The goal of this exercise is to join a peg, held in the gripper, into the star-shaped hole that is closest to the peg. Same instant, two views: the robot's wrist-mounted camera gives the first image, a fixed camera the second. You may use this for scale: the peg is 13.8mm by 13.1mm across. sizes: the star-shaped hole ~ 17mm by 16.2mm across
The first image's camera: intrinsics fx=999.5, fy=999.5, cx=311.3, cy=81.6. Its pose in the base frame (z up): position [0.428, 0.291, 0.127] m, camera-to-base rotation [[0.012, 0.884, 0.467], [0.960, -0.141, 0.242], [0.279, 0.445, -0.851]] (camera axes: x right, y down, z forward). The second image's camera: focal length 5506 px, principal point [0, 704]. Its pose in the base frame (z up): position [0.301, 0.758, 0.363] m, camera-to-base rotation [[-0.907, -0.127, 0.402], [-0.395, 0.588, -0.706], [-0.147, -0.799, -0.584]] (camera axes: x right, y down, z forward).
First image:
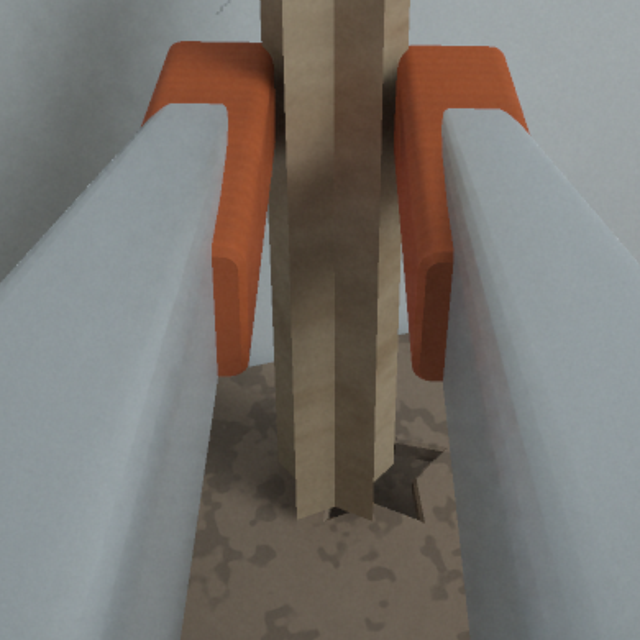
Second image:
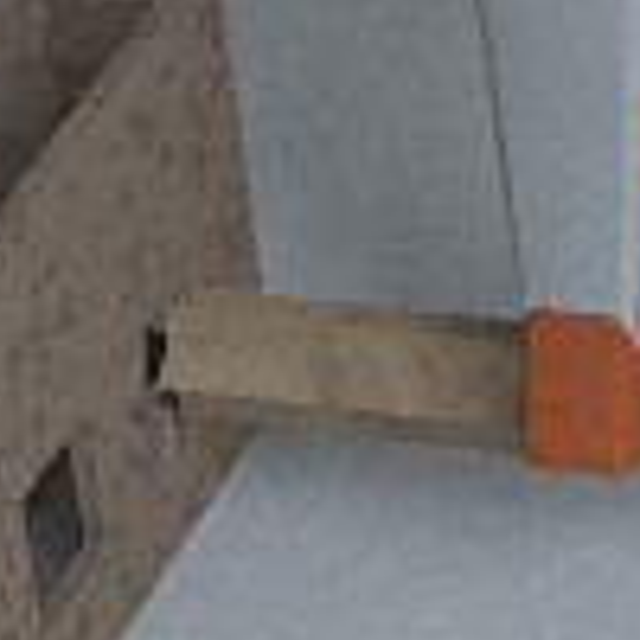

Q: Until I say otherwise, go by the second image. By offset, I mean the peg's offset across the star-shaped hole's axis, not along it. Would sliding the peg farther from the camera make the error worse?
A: Yes
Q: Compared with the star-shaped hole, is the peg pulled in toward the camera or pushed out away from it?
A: Pushed out
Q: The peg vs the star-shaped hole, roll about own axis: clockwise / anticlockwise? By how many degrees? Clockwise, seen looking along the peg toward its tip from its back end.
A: 0°
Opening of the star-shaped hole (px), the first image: [372, 466]
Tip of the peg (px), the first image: [335, 478]
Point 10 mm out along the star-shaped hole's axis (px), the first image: [374, 404]
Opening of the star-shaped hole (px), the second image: [164, 378]
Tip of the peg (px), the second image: [182, 349]
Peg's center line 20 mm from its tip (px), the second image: [357, 369]
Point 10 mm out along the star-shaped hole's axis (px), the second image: [252, 388]
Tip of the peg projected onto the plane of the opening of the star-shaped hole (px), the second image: [180, 349]
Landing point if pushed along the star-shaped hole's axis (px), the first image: [335, 479]
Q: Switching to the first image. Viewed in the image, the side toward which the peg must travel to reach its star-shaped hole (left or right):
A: Right
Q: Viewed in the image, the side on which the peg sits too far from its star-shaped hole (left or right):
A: Left
